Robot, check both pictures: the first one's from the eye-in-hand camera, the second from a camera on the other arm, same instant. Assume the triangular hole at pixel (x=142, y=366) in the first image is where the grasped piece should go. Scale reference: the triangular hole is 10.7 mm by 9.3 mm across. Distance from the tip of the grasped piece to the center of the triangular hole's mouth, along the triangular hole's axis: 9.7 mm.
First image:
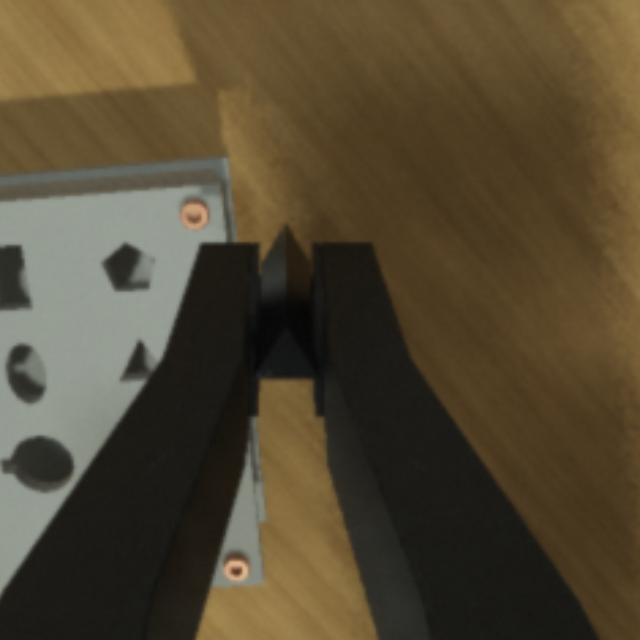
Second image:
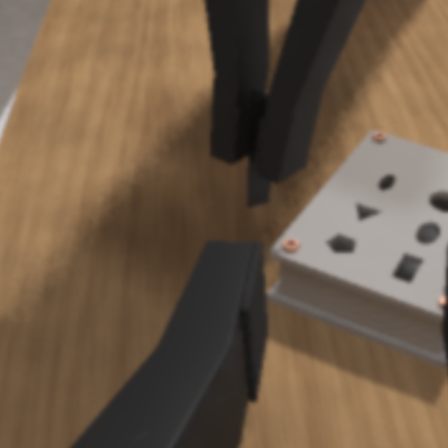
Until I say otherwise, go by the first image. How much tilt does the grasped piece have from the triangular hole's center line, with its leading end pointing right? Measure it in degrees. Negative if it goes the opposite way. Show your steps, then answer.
Leading end at (285, 248)
30 mm back along its center line: (286, 321)
If it were straight, that would be at (286, 321)
The difference has a component of 0.0 px left
At about 6.76 px/mm, that's 0.0 / 6.76 = 0.0 mm
Its rear end leans asin(0.0 / 30) = 0° that way
=> 0

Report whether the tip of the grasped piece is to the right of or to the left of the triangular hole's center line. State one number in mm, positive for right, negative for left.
22.5

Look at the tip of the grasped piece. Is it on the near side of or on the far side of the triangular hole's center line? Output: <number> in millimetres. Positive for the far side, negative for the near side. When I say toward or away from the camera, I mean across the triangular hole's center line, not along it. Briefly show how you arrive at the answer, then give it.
The first image: leading end at (285, 248), triangular hole at (142, 366)
The second image: leading end at (254, 201), triangular hole at (365, 211)
Let g be the gap along the axis, d the offset away from the first image's camera, and s the offset to the right in the first image
s ≈ 22.5 mm
In the first image it looks -27.6 mm out along the axis: 0.51 g + 0.86 d - 0.11 s = -27.6
In the second image it looks -1.8 mm out along the axis: 0.79 g + 0.5 d + 0.35 s = -1.8
Solving: g = 10.0 mm, d = -35.1 mm
=> -35.1

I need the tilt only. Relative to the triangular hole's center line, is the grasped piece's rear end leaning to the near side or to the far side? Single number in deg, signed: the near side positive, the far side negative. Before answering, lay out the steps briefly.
If it were straight, the grasped piece would be seen about 21° from end-on
It's seen about 21° from end-on
Its rear end leans 21 - 21 = 0°
=> 0

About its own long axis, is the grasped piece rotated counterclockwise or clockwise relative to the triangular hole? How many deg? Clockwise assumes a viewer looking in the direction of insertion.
5° clockwise
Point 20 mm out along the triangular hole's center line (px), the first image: (124, 421)
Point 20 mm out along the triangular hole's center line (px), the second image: (371, 167)
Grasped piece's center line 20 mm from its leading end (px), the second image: (256, 153)
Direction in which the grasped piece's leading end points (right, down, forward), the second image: [-0.08, 0.83, 0.55]
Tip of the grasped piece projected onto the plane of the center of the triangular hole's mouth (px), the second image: (254, 223)
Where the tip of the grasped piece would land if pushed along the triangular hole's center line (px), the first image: (285, 231)
